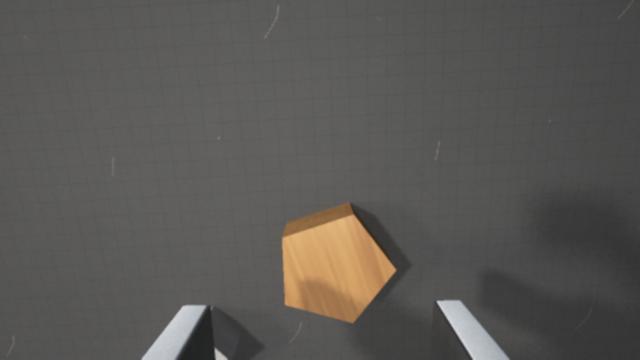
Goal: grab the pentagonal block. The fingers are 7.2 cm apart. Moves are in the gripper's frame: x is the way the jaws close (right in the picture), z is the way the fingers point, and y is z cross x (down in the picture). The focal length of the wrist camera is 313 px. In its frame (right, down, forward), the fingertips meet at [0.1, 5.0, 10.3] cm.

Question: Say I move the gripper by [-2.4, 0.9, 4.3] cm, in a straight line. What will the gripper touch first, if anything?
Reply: Nothing

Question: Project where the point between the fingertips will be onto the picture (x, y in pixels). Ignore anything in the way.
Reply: [271, 287]

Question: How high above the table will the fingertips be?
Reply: 3.3 cm
